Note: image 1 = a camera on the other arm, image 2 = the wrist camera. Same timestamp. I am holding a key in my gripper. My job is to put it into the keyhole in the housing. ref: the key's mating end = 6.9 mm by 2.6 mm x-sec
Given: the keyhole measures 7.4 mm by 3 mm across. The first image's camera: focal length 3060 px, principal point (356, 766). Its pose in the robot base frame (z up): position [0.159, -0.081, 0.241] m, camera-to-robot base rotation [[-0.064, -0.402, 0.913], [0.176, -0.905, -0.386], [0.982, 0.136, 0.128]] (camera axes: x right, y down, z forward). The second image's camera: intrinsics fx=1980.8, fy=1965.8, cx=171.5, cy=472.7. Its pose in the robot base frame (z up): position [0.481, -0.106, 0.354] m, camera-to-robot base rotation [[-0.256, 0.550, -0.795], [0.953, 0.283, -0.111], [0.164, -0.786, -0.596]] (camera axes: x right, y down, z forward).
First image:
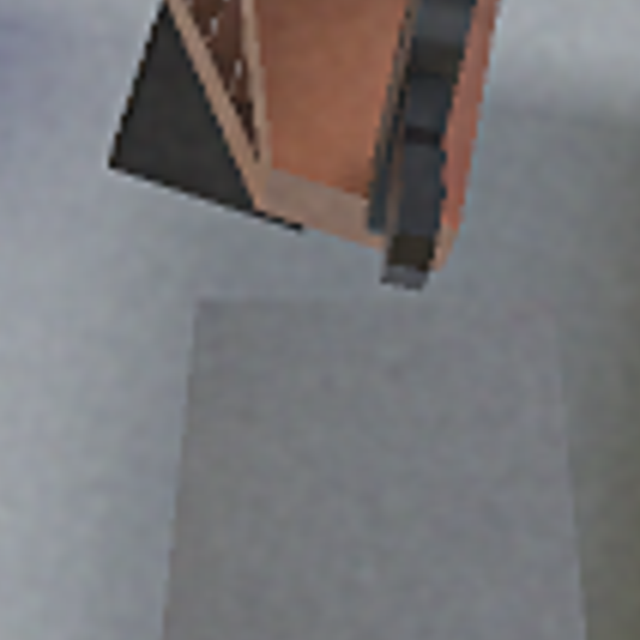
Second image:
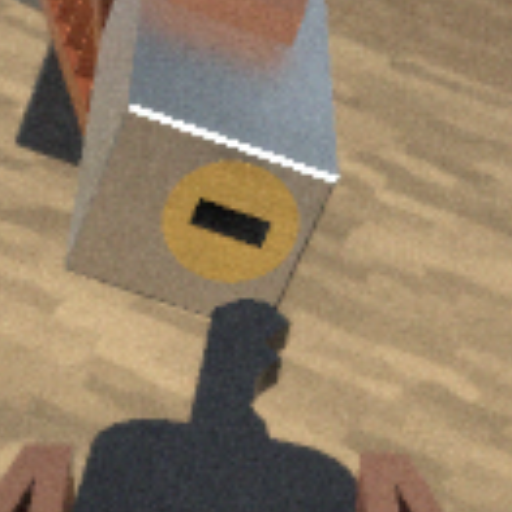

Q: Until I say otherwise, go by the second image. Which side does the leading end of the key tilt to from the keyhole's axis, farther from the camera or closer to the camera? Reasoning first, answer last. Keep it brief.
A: If it were straight, the key would be seen about 30° from end-on
It's seen about 27° from end-on
Its back end leans 30 - 27 = 3° closer to the camera, so its leading end points farther from the camera
=> farther
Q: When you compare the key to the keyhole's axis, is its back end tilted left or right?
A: left
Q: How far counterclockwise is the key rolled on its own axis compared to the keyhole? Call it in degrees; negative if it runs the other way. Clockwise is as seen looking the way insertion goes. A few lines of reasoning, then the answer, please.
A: Across its leading end, its midline runs from (241, 310) to (264, 314)
Matched to the keyhole, that would run from (241, 308) to (263, 316)
So it's rolled about 12° counterclockwise
=> +12
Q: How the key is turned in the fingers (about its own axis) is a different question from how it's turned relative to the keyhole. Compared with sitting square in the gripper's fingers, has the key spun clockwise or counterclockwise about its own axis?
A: clockwise
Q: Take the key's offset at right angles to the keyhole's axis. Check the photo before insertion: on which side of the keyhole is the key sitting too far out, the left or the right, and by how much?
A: The right, 2.1 mm
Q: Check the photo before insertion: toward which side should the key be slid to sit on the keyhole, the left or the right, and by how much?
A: The left, 2.1 mm
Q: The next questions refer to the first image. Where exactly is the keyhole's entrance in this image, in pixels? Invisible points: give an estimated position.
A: (400, 425)
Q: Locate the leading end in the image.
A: (412, 251)
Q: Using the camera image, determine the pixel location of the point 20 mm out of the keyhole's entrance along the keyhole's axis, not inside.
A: (398, 257)
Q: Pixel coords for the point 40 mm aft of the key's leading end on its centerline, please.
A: (426, 42)
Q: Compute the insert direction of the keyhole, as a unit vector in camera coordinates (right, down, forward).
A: [-0.01, 0.59, -0.81]
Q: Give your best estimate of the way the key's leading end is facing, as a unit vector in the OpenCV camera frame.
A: [-0.04, 0.51, -0.86]
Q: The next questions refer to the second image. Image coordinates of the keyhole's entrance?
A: (230, 222)
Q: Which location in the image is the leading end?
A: (252, 312)
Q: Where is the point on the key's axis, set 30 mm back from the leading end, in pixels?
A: (221, 491)
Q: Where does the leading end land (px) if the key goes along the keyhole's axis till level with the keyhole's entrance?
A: (253, 223)
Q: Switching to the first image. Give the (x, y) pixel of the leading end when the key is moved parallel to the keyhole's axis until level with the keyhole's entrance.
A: (415, 392)
